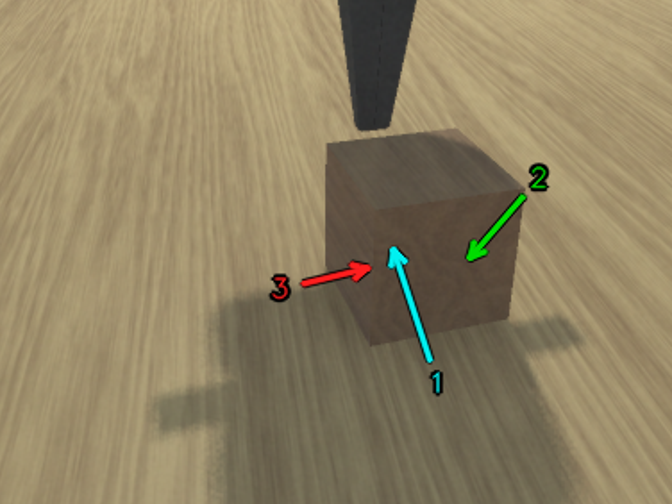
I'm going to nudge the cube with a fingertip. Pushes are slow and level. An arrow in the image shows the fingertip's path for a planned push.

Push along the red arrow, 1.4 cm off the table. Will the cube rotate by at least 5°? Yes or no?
No
